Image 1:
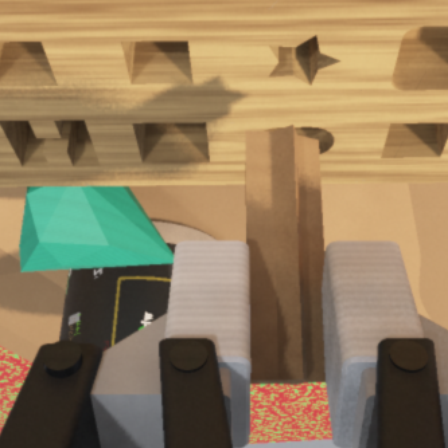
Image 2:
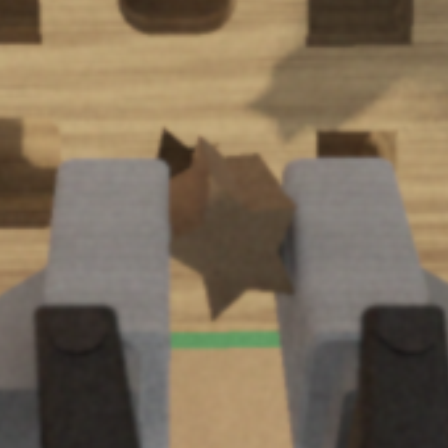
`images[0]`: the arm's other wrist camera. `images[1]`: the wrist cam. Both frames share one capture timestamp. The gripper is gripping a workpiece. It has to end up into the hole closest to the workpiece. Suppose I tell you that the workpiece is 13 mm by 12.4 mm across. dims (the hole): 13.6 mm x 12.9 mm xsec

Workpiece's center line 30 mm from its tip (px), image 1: (283, 319)
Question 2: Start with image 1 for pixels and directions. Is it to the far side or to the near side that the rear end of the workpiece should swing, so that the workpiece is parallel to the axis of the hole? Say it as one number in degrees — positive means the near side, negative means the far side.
11
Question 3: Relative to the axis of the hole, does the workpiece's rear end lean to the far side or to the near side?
Far side
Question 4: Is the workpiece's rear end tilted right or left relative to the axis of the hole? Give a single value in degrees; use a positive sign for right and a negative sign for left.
-1
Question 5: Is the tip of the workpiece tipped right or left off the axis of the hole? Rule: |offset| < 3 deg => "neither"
neither
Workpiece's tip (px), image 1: (278, 140)
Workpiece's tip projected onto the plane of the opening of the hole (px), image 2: (209, 149)
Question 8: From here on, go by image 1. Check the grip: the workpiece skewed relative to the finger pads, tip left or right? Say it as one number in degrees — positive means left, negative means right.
0
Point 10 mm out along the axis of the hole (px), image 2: (180, 196)
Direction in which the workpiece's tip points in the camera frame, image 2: [0.01, -0.03, 1.00]
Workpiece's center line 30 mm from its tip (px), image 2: (229, 230)
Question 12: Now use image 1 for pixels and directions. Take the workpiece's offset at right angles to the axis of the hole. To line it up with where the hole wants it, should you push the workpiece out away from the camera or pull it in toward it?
Pull in
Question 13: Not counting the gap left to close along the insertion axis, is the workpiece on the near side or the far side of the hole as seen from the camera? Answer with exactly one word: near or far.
far
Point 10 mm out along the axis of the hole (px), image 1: (303, 106)
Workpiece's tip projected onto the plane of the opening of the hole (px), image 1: (275, 74)
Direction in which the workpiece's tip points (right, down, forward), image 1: [-0.01, -0.93, 0.36]
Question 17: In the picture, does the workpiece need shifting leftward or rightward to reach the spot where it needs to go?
It needs shifting rightward.
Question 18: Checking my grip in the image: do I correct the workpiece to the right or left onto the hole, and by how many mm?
Right, 5 mm
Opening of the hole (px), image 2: (179, 171)
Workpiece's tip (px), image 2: (215, 184)
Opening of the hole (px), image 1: (301, 61)
